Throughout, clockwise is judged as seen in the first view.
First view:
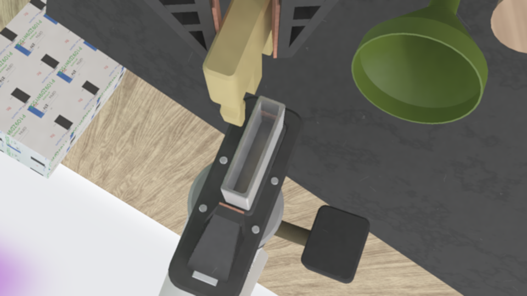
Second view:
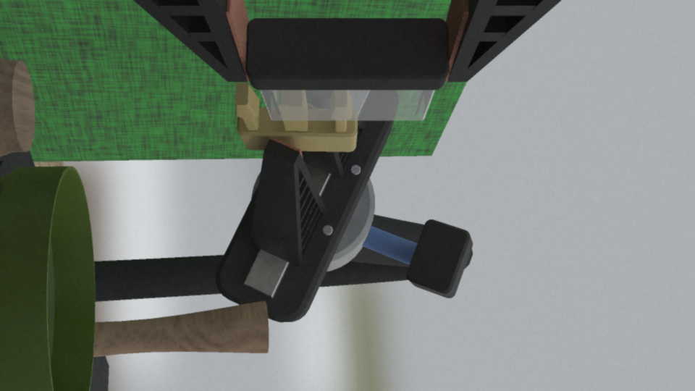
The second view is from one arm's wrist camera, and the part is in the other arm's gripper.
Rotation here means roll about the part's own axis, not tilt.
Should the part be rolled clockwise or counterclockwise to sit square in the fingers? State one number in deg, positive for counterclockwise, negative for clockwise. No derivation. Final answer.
24
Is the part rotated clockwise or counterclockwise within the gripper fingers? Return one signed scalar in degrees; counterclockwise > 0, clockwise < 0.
-24
